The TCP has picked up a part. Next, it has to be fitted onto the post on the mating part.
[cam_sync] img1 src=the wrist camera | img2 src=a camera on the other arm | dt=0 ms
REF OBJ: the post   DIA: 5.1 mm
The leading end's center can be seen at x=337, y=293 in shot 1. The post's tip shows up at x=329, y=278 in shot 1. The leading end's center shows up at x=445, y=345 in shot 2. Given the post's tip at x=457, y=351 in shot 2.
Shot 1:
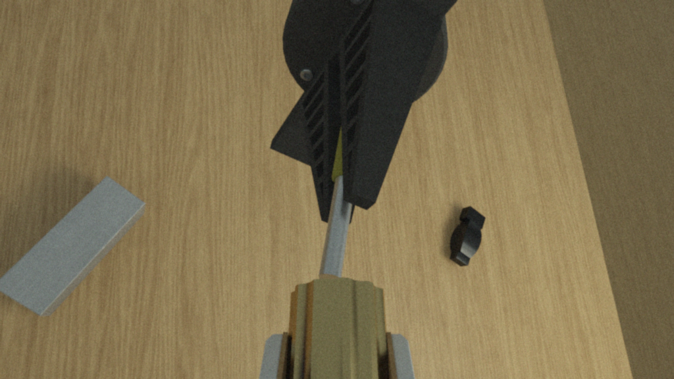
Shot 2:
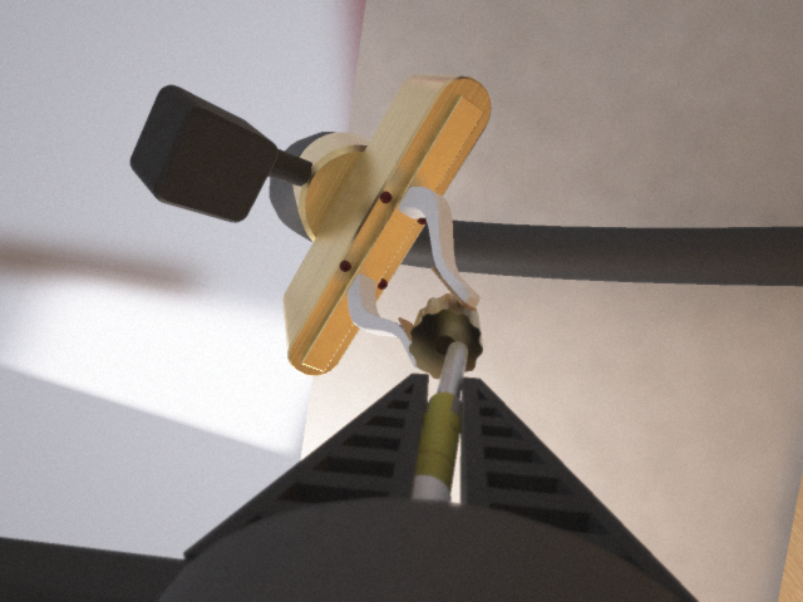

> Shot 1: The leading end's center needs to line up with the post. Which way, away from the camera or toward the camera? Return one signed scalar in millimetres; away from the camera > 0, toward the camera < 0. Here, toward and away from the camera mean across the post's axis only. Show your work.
Shot 1: leading end at x=337, y=293, post at x=329, y=278
Shot 2: leading end at x=445, y=345, post at x=457, y=351
Let g be the gap along the axis, d the offset away from shot 1's camera, and s the offset to the right in shot 1
s ≈ 2.2 mm
In shot 1 it looks 2.9 mm out along the axis: 0.94 g + 0.34 d = 2.9
In shot 2 it looks -3.5 mm across the axis (right is positive): 0.95 d - 0.32 s = -3.5
Solving: g = 4.1 mm, d = -2.9 mm
Final answer: +2.9

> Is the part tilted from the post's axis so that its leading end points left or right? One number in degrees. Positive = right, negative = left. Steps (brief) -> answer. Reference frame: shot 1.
Leading end at x=337, y=293
10 mm back along its center line: x=337, y=343
If it were straight, that would be at x=330, y=342
The difference has a component of 7.2 px right
At about 5.04 px/mm, that's 7.2 / 5.04 = 1.4 mm
Its back end leans asin(1.4 / 10) = 8° that way, so its leading end points left
Final answer: -8
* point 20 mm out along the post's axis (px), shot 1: x=314, y=374
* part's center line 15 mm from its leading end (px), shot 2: x=447, y=329
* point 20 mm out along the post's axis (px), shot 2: x=464, y=322
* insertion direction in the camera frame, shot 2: [-0.20, 0.33, -0.92]
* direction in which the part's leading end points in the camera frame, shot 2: [-0.13, 0.22, -0.97]
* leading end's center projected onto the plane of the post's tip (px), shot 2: x=443, y=352
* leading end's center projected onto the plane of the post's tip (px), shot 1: x=340, y=275
